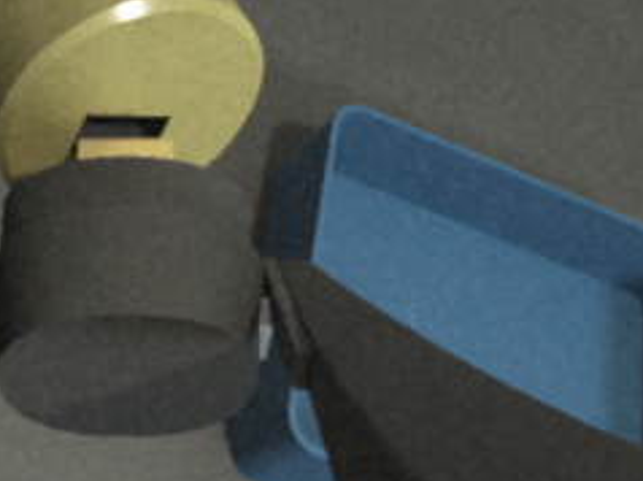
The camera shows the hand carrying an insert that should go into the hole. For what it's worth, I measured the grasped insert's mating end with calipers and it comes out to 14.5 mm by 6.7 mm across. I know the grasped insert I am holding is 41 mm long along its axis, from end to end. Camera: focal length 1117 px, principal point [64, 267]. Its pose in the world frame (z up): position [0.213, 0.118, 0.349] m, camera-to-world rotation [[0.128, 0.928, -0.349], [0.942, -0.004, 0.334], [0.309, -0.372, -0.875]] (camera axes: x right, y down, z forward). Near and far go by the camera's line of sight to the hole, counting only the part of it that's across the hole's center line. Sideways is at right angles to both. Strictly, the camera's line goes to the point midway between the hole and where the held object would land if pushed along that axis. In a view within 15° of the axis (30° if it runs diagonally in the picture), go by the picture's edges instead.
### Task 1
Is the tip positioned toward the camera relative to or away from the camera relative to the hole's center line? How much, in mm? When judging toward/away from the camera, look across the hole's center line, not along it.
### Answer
1.4 mm away
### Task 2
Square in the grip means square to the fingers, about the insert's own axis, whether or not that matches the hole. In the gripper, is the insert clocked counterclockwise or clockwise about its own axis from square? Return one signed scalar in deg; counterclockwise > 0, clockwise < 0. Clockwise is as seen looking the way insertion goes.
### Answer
0
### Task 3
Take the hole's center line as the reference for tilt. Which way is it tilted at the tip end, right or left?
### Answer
right
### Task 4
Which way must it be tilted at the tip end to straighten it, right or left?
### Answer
left
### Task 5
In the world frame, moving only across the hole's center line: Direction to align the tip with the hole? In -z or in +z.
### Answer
+z
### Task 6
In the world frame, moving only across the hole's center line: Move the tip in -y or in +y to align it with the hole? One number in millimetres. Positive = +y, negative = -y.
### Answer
-0.1
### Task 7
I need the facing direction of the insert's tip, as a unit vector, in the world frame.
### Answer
[-0.96, 0.22, -0.19]
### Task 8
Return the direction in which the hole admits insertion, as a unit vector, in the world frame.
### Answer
[-0.94, -0.12, -0.31]
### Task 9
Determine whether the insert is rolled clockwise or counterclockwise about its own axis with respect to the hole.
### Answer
Counterclockwise
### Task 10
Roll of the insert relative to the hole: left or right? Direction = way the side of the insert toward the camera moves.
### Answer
Left
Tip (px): [124, 152]
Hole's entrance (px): [120, 133]
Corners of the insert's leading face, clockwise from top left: [80, 139], [169, 139], [167, 165], [81, 165]
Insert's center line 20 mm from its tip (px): [125, 254]
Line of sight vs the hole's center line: 51°
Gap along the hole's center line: 2.7 mm
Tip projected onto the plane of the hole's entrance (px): [118, 140]
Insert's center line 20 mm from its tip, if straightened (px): [173, 246]
